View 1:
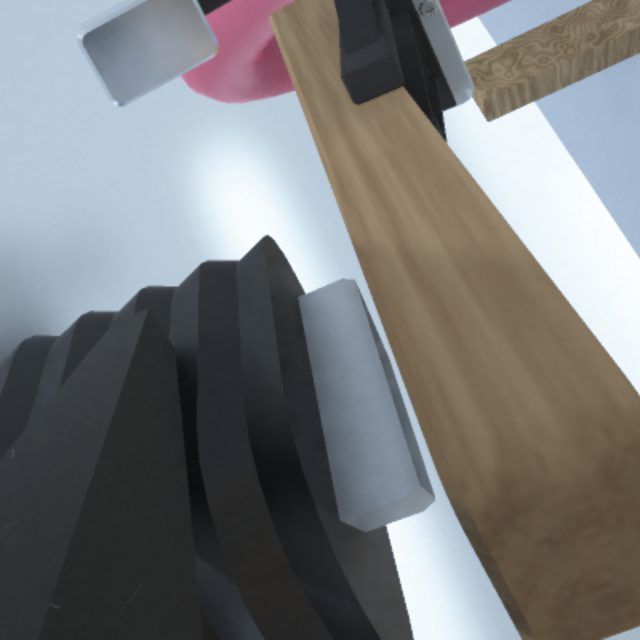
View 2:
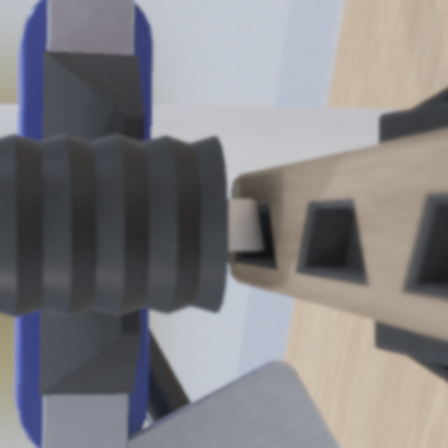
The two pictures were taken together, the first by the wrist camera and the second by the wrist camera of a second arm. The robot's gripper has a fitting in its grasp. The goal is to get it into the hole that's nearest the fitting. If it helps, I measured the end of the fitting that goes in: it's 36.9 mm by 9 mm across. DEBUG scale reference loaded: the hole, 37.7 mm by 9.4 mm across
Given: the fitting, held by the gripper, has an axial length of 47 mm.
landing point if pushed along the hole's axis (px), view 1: [415, 384]
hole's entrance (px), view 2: [254, 235]
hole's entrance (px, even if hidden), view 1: [407, 369]
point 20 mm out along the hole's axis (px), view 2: [148, 233]
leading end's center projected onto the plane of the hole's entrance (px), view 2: [254, 224]
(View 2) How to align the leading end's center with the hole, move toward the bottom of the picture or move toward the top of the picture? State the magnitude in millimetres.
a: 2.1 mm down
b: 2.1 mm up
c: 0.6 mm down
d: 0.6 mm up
a
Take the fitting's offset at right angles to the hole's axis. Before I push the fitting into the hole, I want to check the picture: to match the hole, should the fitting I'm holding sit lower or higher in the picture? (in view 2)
lower
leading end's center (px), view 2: [242, 224]
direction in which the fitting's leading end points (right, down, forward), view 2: [0.98, -0.01, 0.20]
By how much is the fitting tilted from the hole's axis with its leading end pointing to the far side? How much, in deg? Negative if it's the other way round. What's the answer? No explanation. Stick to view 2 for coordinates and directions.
1
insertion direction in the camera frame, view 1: [0.89, -0.43, -0.16]
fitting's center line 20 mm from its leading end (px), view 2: [136, 224]
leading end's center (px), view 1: [396, 392]
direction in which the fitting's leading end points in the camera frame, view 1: [0.90, -0.41, -0.17]
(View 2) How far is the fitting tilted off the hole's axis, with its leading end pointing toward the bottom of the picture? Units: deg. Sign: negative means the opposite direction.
-1
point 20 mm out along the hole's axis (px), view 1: [242, 439]
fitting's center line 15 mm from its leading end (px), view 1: [271, 441]
